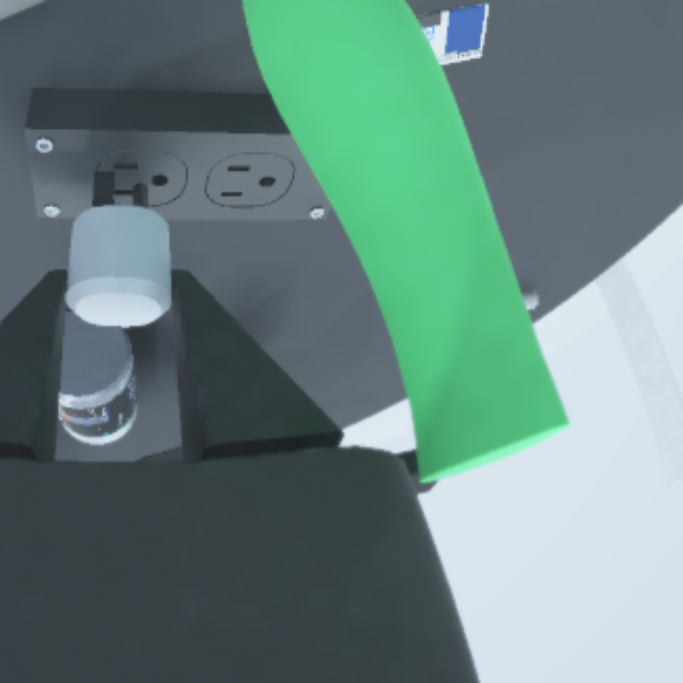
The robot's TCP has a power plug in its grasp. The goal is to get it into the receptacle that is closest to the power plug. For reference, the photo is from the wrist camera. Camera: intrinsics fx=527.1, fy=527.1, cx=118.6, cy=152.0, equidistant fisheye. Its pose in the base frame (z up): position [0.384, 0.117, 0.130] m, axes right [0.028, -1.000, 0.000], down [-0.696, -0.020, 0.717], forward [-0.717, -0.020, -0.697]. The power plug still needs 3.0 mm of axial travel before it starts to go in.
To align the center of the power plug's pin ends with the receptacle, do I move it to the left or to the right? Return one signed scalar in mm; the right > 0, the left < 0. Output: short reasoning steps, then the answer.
Tip at (121, 186), receptacle at (141, 180)
Gap along the axis ≈ 3.0 mm
Pushed straight in, it lands at (121, 179)
Its miss has a component of 19.6 px to the left
Scale that way ≈ 3.14 px/mm
Offset = 19.6 / 3.14 = 6.2 mm
Final answer: 6.2
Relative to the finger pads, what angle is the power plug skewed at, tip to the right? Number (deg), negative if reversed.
1
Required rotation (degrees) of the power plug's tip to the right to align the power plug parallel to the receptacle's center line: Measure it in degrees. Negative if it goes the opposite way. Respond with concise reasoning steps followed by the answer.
Tip at (121, 186)
30 mm back along its center line: (119, 265)
If it were straight, that would be at (121, 268)
The difference has a component of 2.3 px to the left
At about 3.6 px/mm, that's 2.3 / 3.6 = 0.6 mm
Its rear end leans asin(0.6 / 30) = 1° that way, so its tip points to the right
Final answer: -1
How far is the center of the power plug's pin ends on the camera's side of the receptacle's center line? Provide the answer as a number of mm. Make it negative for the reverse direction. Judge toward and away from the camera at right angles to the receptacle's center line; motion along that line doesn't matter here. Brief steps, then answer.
Tip at (121, 186), receptacle at (141, 180)
Gap along the axis ≈ 3.0 mm
Pushed straight in, it lands at (121, 179)
Its miss has a component of 0.9 px nearer to the camera
Scale that way ≈ 2.07 px/mm
Offset = 0.9 / 2.07 = 0.4 mm
Final answer: 0.4
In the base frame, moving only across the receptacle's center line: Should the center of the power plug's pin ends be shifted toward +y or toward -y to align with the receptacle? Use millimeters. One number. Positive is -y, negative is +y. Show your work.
Move to the right ≈ 6.2 mm, along [0.06, -1.00, 0.00]
Move further from the camera ≈ 0.4 mm, along [-1.00, -0.06, 0.00]
y: 6.2 × -1.0 + 0.4 × -0.06 = -6.2 mm
Final answer: 6.2
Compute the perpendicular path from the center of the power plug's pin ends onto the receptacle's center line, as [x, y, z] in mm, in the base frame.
[-0.1, -6.3, 0.0]
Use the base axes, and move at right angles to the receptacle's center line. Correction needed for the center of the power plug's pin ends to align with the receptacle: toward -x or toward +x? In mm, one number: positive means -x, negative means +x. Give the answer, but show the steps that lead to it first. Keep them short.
Move to the right ≈ 6.2 mm, along [0.06, -1.00, 0.00]
Move further from the camera ≈ 0.4 mm, along [-1.00, -0.06, 0.00]
x: 6.2 × 0.06 + 0.4 × -1.0 = 0.0 mm
Final answer: 0.0
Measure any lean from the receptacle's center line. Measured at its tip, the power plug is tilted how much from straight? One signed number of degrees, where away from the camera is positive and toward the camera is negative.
+3°
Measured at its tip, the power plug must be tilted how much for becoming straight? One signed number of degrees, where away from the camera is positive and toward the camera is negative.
-3°
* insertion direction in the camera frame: [0.00, -0.72, 0.70]
